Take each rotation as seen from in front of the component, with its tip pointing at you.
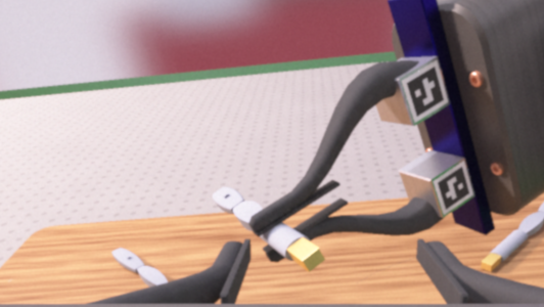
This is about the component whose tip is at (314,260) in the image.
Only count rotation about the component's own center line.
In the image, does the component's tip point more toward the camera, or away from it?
toward
